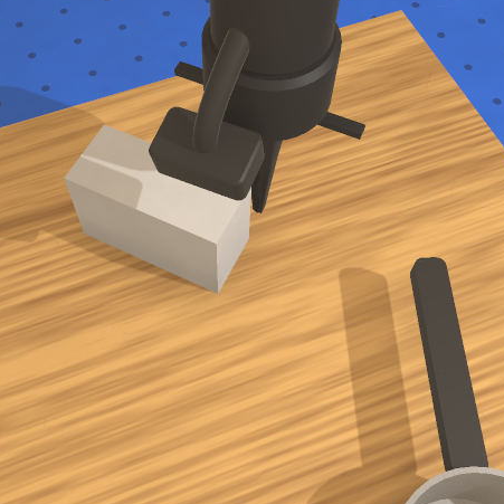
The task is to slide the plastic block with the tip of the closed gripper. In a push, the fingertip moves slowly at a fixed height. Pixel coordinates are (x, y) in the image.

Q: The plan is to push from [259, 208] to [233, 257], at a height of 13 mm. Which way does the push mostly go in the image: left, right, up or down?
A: down

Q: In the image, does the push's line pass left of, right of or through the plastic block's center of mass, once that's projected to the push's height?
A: Right of it

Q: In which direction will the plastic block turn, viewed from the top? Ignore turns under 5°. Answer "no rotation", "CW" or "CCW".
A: CW
